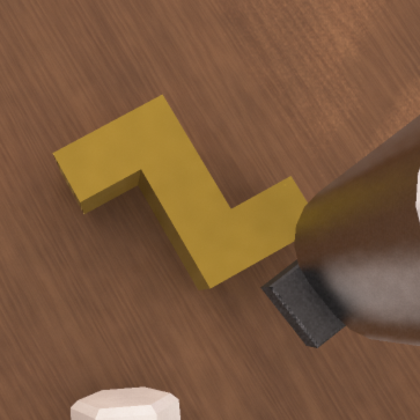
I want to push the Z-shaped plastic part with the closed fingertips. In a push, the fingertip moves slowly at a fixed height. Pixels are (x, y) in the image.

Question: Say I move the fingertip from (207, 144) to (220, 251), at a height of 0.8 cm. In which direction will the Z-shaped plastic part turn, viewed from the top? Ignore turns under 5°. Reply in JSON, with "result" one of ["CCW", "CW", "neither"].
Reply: {"result": "CW"}

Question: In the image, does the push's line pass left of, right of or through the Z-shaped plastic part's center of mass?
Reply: Right of it

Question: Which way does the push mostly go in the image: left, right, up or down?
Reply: down
